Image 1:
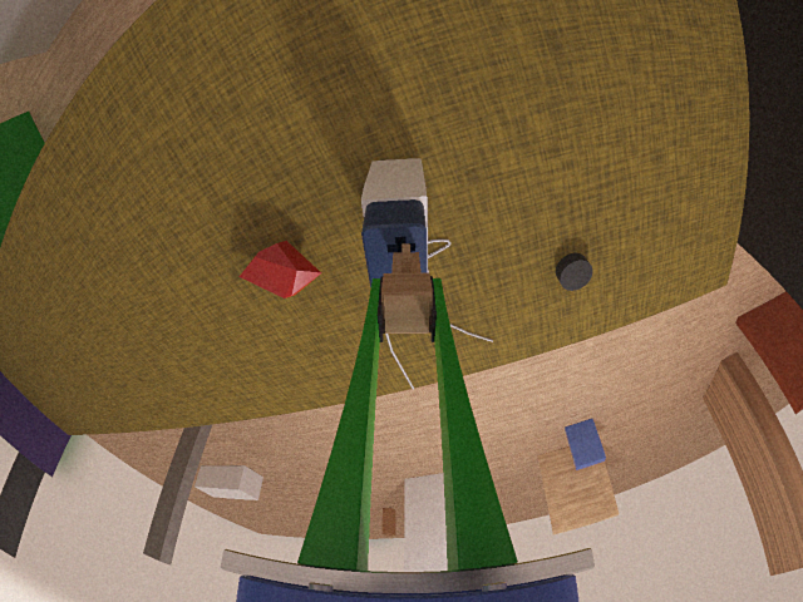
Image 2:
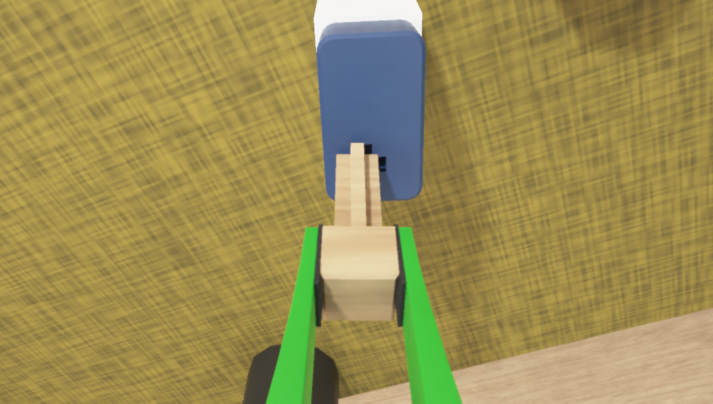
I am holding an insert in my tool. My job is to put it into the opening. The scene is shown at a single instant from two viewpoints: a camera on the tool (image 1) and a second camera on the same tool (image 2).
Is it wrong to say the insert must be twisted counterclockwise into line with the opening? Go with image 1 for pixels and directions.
No
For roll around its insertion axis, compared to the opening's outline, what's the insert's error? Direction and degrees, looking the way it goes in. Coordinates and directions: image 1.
Clockwise 3°
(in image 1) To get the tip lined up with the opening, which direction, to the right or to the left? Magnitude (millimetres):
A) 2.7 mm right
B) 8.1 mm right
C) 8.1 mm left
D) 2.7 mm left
D
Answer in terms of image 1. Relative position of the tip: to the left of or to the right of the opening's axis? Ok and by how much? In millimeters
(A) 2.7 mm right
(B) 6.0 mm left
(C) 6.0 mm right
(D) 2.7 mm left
A
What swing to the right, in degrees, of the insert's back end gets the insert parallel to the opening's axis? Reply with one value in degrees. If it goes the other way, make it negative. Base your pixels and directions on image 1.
0
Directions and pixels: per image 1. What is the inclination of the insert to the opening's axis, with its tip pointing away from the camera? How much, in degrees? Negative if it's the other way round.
16
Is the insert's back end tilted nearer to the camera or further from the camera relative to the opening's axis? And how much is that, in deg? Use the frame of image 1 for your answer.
Nearer, 16°
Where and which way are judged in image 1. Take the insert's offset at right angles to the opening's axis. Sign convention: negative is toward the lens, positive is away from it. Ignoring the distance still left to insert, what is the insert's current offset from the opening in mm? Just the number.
3.3
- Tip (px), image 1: (406, 256)
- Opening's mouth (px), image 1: (401, 248)
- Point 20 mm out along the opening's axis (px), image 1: (401, 271)
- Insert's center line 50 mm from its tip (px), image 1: (406, 301)
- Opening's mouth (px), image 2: (364, 165)
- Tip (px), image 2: (357, 159)
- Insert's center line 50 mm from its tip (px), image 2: (358, 269)
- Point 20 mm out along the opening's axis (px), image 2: (365, 188)
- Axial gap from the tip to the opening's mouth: 3.0 mm
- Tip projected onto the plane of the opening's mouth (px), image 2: (356, 156)
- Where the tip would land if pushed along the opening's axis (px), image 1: (406, 252)
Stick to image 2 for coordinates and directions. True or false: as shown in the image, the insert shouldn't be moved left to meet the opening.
True
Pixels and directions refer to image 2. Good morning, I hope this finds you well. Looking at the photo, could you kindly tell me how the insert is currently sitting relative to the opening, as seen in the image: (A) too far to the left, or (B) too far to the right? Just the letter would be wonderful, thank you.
A
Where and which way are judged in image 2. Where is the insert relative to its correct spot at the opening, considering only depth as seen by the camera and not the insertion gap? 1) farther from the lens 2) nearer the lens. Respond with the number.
2
